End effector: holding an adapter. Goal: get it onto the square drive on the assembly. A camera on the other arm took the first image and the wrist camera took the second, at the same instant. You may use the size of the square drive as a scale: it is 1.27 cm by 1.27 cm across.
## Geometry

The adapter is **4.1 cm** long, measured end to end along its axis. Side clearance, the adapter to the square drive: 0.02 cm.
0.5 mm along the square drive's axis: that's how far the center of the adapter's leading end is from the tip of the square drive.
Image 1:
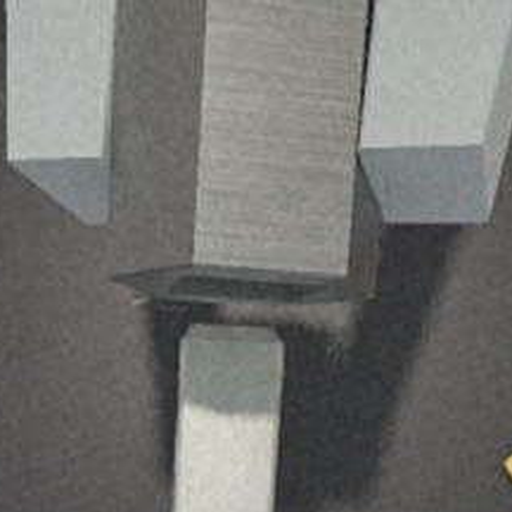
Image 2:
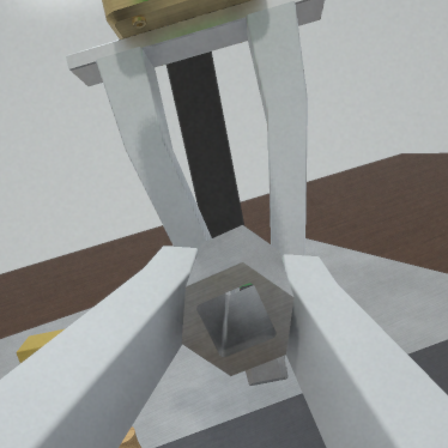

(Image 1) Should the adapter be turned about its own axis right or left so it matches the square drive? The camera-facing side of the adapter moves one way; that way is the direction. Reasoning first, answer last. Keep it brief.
Across its leading end, its midline runs from (113, 280) to (366, 299)
Matched to the square drive, that would run from (114, 283) to (372, 296)
So it's rolled about 11° right
=> left
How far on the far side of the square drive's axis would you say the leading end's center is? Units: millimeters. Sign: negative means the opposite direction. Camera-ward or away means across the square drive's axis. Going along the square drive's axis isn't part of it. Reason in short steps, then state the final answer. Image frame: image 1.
Image 1: leading end at (242, 289), square drive at (233, 329)
Image 2: leading end at (238, 268), square drive at (264, 367)
Let g be the gap along the axis, d the offset away from image 1's camera, and s the offset to the right in image 1
s ≈ 0.7 mm
In image 1 it looks 3.6 mm out along the axis: 1.0 g - 0.09 d = 3.6
In image 2 it looks -28.7 mm out along the axis: 0.46 g + 0.88 d + 0.11 s = -28.7
Solving: g = 0.6 mm, d = -33.0 mm
=> -33.0
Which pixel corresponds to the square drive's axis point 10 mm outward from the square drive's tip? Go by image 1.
(238, 247)
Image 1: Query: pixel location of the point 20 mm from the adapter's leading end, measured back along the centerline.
(256, 60)
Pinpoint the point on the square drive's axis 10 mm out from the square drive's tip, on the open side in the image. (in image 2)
(266, 383)
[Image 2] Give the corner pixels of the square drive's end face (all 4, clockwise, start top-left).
(244, 355), (278, 349), (285, 379), (252, 385)
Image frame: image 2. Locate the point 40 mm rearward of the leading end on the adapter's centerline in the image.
(236, 319)
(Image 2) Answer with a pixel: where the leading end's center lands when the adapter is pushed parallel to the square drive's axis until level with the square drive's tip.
(238, 267)
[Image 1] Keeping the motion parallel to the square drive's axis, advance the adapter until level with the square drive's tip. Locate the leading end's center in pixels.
(242, 295)
